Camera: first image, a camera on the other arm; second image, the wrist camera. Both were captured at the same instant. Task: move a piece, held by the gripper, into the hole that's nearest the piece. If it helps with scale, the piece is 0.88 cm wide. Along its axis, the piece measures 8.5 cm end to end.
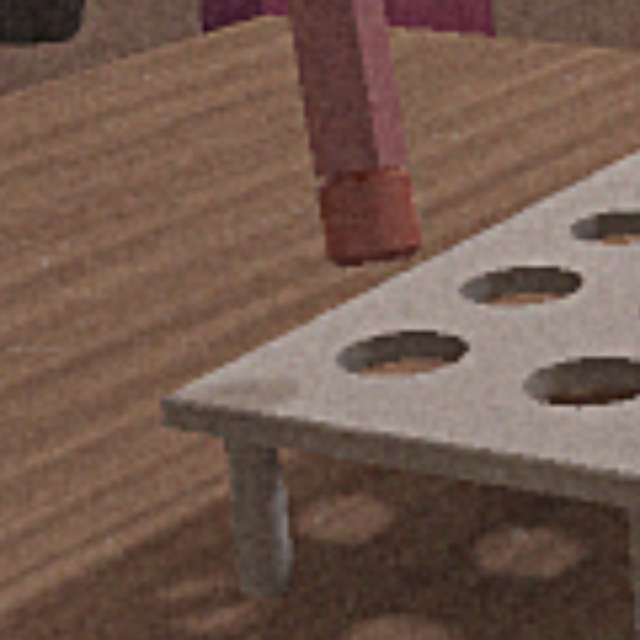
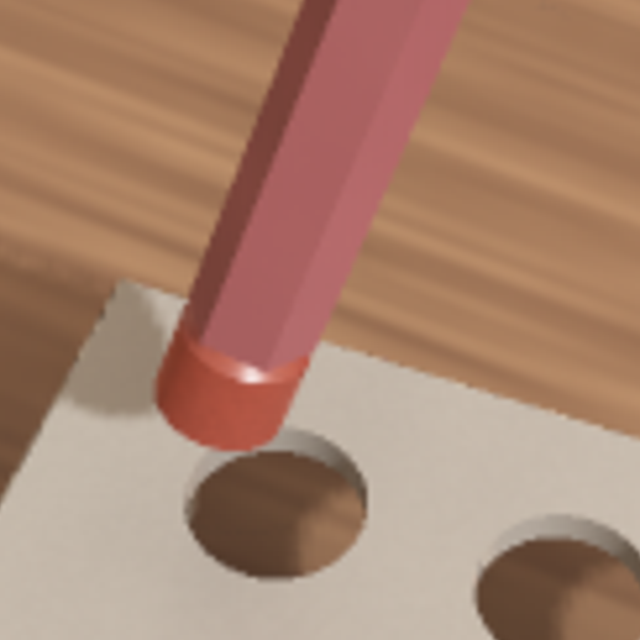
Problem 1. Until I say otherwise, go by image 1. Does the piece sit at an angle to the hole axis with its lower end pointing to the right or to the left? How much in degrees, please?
4 deg right
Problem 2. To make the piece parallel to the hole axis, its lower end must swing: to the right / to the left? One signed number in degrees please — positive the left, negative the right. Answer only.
4
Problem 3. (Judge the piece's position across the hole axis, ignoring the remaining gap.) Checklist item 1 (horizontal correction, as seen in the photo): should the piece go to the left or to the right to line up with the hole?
Right
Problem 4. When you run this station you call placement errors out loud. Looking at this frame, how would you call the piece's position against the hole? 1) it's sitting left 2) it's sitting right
1
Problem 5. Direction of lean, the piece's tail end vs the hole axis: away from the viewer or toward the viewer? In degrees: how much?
17 deg away
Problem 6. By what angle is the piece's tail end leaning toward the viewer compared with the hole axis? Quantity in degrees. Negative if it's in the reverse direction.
-17
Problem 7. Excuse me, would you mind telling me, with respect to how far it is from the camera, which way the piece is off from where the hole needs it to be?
Too near the camera
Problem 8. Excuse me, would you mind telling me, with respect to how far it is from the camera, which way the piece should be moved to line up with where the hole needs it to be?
Farther from the camera
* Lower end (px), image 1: (376, 262)
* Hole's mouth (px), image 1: (401, 353)
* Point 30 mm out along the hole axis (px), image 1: (372, 43)
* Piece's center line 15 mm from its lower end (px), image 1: (350, 101)
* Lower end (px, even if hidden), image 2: (215, 411)
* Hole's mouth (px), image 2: (276, 501)
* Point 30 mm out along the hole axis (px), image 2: (291, 228)
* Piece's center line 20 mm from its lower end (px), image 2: (305, 193)
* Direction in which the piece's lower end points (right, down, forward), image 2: [-0.39, 0.70, 0.59]
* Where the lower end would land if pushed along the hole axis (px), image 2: (213, 498)
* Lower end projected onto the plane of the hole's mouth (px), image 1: (386, 369)
